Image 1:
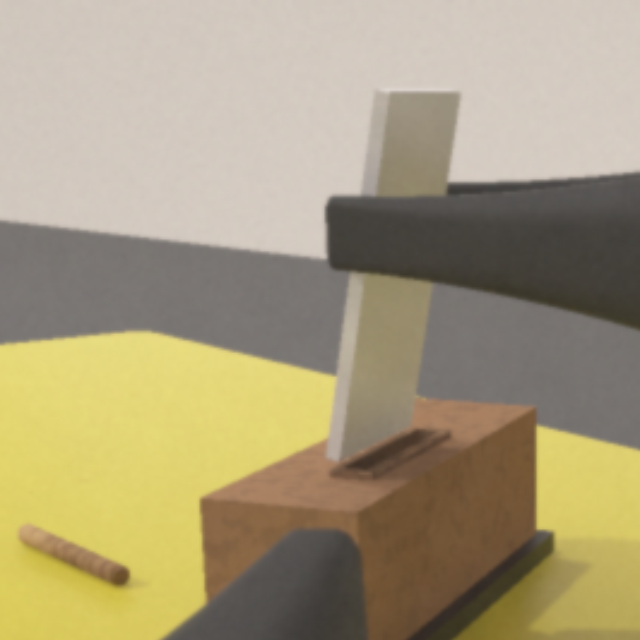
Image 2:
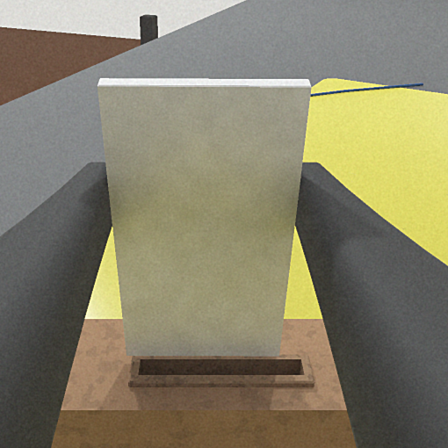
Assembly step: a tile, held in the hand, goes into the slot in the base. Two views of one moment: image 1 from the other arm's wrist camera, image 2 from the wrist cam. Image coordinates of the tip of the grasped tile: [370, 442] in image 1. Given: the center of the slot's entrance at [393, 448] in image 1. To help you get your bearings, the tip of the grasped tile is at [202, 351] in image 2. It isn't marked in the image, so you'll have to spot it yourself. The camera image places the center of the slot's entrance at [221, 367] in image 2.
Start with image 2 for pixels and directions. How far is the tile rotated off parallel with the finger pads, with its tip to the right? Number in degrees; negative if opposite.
0
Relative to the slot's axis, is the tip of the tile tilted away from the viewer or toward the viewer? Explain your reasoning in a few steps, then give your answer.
Tip at [202, 351]
50 mm back along its center line: [204, 164]
If it were straight, that would be at [202, 142]
The difference has a component of 18.4 px toward the viewer
At about 2.11 px/mm, that's 18.4 / 2.11 = 8.7 mm
Its top leans asin(8.7 / 50) = 10° that way, so its tip points away from the viewer
So: away
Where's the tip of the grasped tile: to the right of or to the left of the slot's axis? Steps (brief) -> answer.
Tip at [202, 351], slot at [221, 367]
Gap along the axis ≈ 1.8 mm
Pushed straight in, it lands at [202, 357]
Its miss has a component of 18.2 px to the left
Scale that way ≈ 4.5 px/mm
Offset = 18.2 / 4.5 = 4.0 mm
So: left
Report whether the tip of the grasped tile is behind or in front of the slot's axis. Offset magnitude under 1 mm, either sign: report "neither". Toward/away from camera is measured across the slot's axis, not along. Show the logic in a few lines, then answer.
Image 2: tip at [202, 351], slot at [221, 367]
Image 1: tip at [370, 442], slot at [393, 448]
Let g be the gap along the axis, d the offset away from image 2's camera, and s the offset to the right in image 2
s ≈ -4.0 mm
In image 2 it looks 3.2 mm out along the axis: 0.74 g + 0.68 d + 0.01 s = 3.2
In image 1 it looks -4.3 mm across the axis (right is positive): -0.91 d + 0.41 s = -4.3
Solving: g = 1.7 mm, d = 2.9 mm
So: behind
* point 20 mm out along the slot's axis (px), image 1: [390, 345]
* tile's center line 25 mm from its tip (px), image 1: [388, 314]
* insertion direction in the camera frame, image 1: [-0.02, 0.96, 0.30]
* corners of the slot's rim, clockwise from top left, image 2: [140, 359], [301, 359], [304, 375], [138, 375]
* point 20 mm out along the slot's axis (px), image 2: [222, 291]
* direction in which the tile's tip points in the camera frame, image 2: [0.00, 0.82, 0.57]
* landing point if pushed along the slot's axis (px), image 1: [370, 451]
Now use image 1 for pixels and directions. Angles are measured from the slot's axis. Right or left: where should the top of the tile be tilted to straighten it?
left
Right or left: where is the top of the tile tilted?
right
